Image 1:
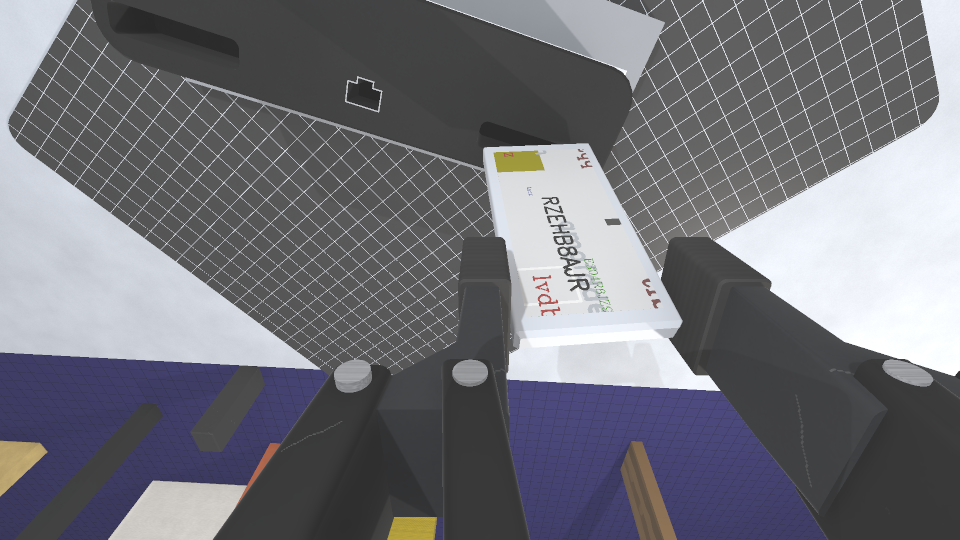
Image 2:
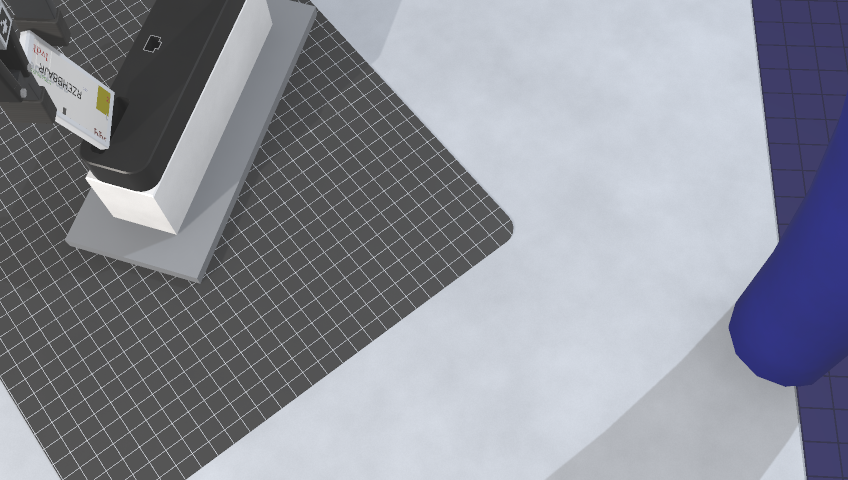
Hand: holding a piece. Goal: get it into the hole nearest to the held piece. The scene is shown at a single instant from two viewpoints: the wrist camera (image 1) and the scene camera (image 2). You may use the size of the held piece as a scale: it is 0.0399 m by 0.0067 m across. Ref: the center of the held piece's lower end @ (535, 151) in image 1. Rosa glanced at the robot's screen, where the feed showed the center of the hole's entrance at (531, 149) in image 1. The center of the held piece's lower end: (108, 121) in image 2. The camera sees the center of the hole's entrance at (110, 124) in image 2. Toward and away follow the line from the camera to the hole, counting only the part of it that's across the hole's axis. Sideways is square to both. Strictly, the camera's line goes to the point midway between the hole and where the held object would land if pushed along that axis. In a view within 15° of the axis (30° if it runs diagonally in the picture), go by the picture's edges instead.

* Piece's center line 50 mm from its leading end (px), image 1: (566, 241)
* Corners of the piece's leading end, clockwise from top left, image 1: (485, 148), (585, 144), (583, 154), (485, 158)
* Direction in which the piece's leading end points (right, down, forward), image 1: [-0.09, -0.73, 0.68]
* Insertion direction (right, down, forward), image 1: [0.03, -0.52, 0.86]
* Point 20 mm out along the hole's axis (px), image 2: (99, 108)
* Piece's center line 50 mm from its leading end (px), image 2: (58, 87)
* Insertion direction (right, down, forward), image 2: [0.03, 0.41, 0.91]
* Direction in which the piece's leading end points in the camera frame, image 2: [0.30, 0.29, 0.91]
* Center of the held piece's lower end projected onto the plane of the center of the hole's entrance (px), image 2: (111, 125)
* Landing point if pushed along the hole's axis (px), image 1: (534, 147)
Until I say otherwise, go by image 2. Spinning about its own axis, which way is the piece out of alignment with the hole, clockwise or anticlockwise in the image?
It's out anticlockwise.
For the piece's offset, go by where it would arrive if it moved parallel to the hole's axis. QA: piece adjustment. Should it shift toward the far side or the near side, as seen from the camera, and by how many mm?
Far side, 1 mm
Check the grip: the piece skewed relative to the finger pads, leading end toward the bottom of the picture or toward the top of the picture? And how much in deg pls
Up, 5.0 degrees
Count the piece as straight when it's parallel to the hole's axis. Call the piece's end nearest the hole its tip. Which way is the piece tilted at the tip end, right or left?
Right
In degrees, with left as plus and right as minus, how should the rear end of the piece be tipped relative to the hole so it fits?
-16.6°
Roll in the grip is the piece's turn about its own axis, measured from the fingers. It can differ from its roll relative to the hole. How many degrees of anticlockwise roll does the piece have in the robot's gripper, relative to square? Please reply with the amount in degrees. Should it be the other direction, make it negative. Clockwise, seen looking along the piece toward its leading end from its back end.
-0.4
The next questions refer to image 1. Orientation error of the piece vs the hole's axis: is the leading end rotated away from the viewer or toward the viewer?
Toward
